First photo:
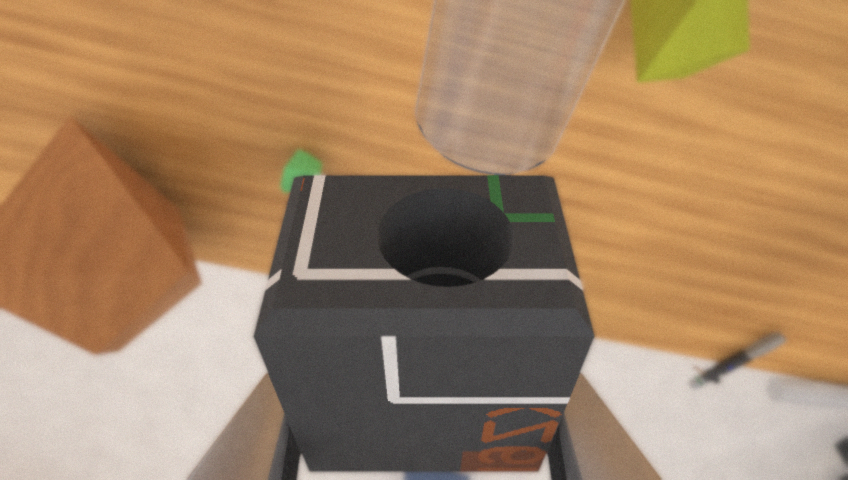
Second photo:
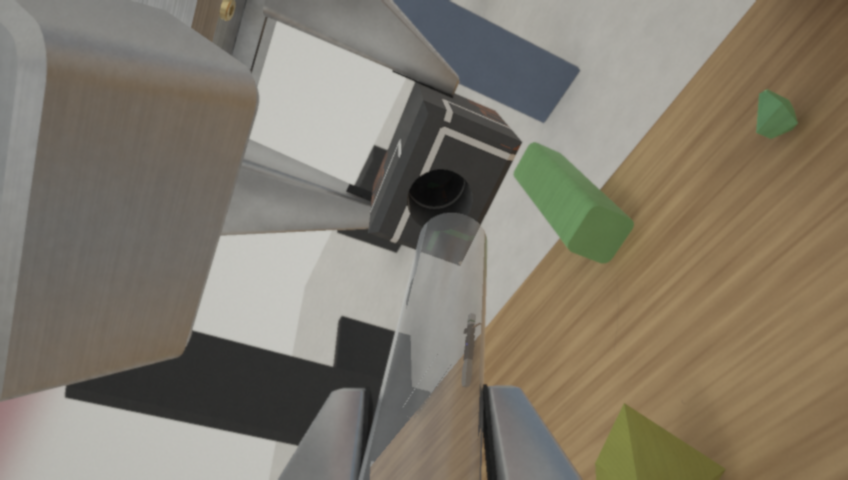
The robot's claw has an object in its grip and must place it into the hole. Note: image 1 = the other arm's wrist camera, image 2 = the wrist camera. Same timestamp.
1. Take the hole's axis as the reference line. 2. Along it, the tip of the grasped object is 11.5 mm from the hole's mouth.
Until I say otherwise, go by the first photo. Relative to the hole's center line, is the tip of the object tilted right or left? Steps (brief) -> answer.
Tip at (485, 127)
10 mm back along its center line: (512, 39)
If it were straight, that would be at (494, 31)
The difference has a component of 18.4 px right
At about 11.49 px/mm, that's 18.4 / 11.49 = 1.6 mm
Its back end leans asin(1.6 / 10) = 9° that way, so its tip points left
Final answer: left
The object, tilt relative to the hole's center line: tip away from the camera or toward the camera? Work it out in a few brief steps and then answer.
If it were straight, the object would be seen about 56° from end-on
It's seen about 51° from end-on
Its back end leans 56 - 51 = 5° toward the camera, so its tip points away from the camera
Final answer: away
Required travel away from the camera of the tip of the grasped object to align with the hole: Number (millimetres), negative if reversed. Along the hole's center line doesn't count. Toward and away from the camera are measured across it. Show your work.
The first photo: tip at (485, 127), hole at (445, 233)
The second photo: tip at (453, 241), hole at (439, 200)
Let g be the gap along the axis, d the offset away from the first photo's camera, and s the offset to the right in the first photo
s ≈ 3.4 mm
In the first photo it looks 11.0 mm out along the axis: 0.7 g + 0.72 d - 0.03 s = 11.0
In the second photo it looks 1.0 mm across the axis (right is positive): 0.76 d - 0.65 s = 1.0
Solving: g = 11.5 mm, d = 4.2 mm
Final answer: -4.2
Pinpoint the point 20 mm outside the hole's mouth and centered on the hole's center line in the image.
(452, 69)
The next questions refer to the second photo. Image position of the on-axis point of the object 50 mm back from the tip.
(428, 424)
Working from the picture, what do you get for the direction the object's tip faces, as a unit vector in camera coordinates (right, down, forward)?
[0.11, -0.50, 0.86]
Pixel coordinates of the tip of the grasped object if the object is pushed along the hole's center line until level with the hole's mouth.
(448, 220)
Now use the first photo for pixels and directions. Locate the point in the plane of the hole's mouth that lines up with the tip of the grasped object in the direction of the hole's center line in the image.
(477, 209)
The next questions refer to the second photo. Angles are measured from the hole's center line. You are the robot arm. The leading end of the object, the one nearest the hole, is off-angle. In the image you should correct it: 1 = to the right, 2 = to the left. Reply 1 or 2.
2
